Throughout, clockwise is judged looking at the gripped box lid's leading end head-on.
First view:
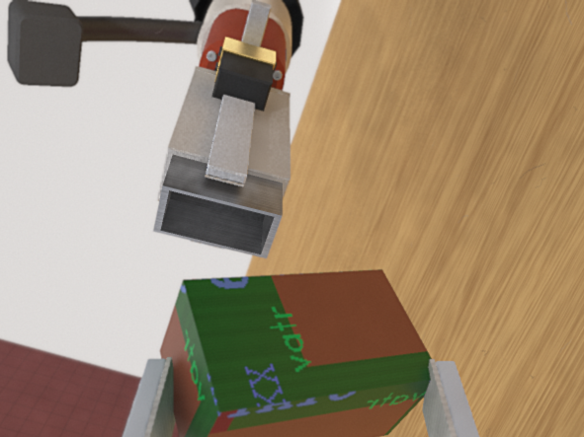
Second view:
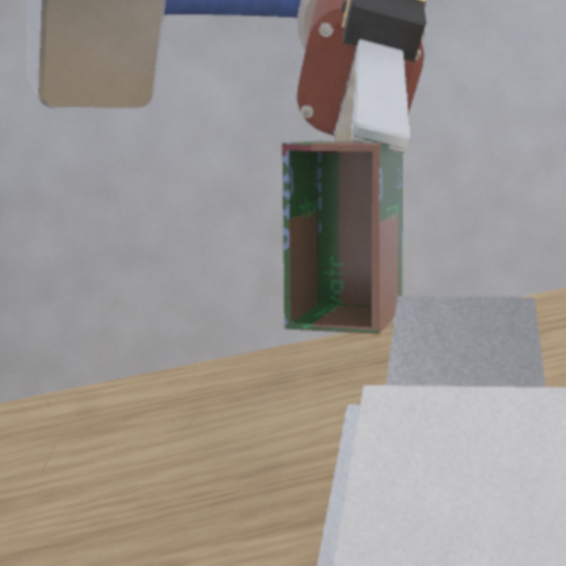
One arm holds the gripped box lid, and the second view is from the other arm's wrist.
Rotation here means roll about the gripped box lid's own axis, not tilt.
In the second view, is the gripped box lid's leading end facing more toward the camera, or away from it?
Toward
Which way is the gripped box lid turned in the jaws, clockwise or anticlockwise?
Anticlockwise
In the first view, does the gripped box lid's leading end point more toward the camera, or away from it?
Away
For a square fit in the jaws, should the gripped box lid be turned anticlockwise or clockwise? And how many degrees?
Clockwise, 21°
